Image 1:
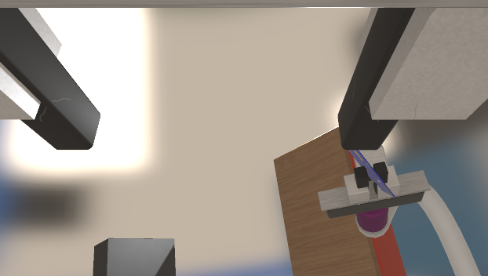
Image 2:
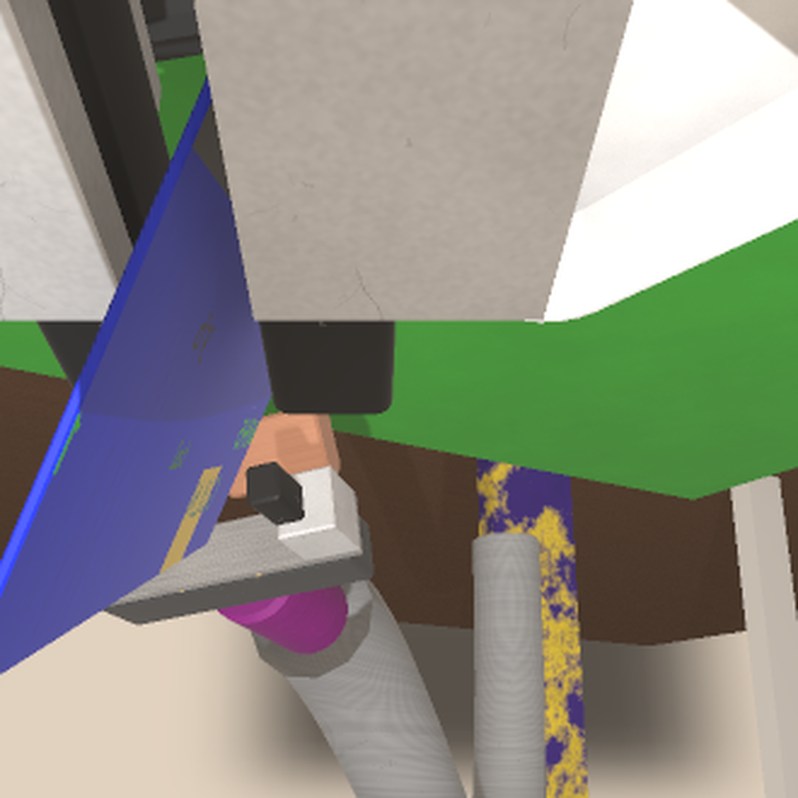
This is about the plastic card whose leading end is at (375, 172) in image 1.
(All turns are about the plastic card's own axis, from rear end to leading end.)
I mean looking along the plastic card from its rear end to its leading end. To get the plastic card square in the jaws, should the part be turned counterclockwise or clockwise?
counterclockwise

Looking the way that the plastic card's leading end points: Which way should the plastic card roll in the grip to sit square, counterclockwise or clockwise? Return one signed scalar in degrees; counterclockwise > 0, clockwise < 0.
24
